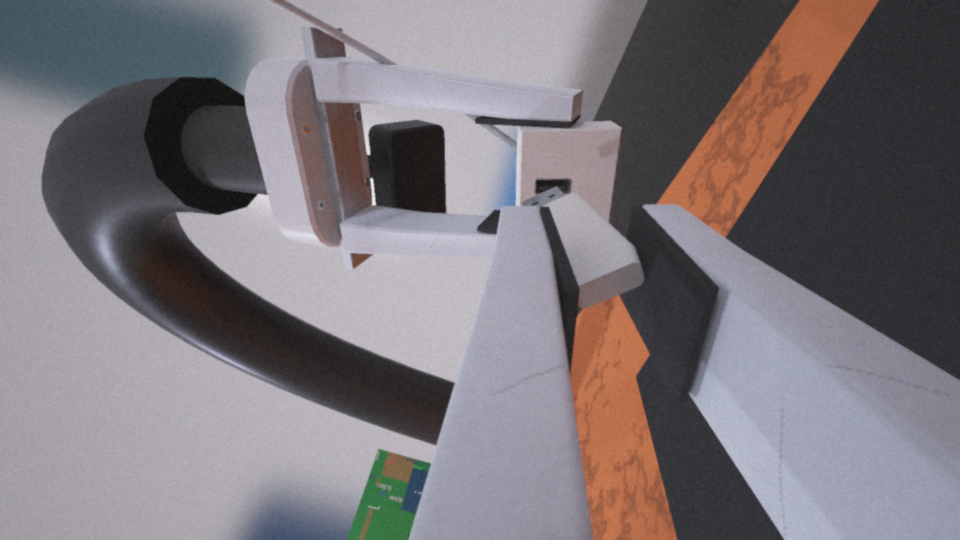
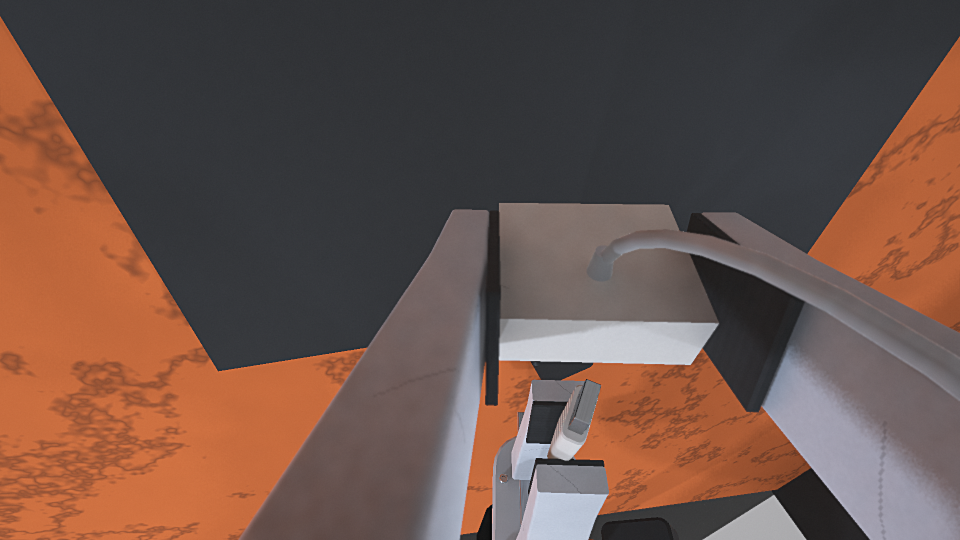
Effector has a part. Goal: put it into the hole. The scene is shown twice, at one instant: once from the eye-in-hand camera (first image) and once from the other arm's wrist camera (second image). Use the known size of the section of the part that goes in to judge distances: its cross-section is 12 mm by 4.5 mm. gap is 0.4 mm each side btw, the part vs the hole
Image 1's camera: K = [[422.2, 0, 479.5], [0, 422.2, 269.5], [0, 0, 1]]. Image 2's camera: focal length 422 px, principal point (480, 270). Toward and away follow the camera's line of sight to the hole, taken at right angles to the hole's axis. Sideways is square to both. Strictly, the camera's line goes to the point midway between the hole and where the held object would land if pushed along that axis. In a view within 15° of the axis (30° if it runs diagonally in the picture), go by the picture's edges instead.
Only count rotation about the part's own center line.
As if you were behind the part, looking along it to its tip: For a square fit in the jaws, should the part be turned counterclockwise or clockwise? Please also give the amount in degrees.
Clockwise, 22 degrees
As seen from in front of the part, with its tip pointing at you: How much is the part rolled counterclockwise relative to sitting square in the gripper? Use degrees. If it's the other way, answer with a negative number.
-22
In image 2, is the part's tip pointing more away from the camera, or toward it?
Toward
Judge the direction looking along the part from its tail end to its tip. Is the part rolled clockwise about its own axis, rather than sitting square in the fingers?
No
